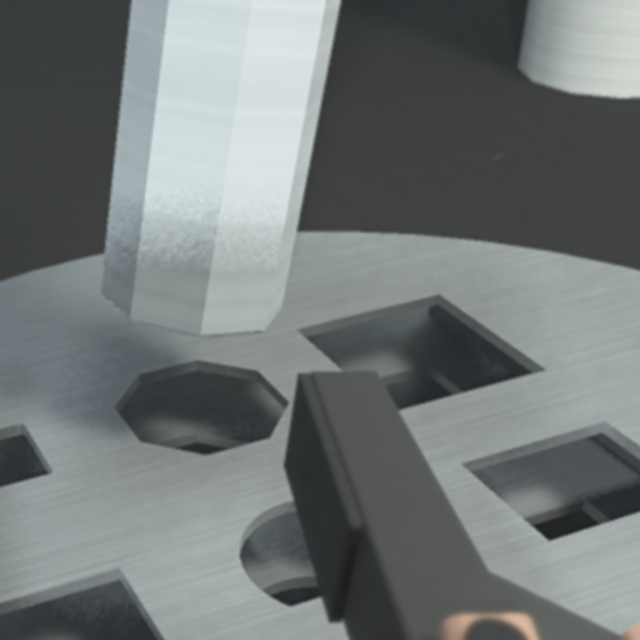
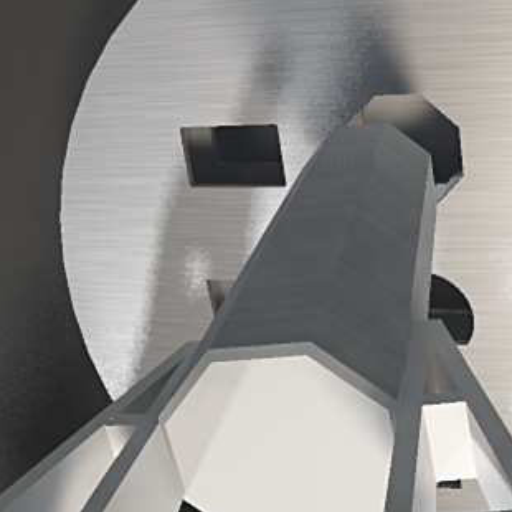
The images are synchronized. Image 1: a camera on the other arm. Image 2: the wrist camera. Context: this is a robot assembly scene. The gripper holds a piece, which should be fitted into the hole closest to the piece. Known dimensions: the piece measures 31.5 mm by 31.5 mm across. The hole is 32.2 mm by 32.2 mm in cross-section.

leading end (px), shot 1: (190, 306)
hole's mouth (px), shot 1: (201, 404)
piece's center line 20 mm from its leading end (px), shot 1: (206, 200)
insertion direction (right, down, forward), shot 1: [0.06, 0.80, 0.60]
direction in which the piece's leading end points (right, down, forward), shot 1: [-0.09, 0.87, 0.49]
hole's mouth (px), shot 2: (402, 153)
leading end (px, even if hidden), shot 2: (370, 185)
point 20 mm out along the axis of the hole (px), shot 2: (382, 180)
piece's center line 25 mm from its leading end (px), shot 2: (359, 219)
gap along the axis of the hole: 23 mm
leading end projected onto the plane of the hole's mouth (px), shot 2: (393, 154)
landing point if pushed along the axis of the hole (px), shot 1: (190, 408)
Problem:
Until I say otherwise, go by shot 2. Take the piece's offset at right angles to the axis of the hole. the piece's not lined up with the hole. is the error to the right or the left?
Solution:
to the left
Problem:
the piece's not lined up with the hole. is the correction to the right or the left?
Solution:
to the right
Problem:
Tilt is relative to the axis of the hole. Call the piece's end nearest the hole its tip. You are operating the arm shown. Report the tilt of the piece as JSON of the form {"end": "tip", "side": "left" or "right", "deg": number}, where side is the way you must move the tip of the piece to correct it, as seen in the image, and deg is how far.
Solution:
{"end": "tip", "side": "right", "deg": 10}
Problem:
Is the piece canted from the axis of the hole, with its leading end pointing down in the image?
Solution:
yes
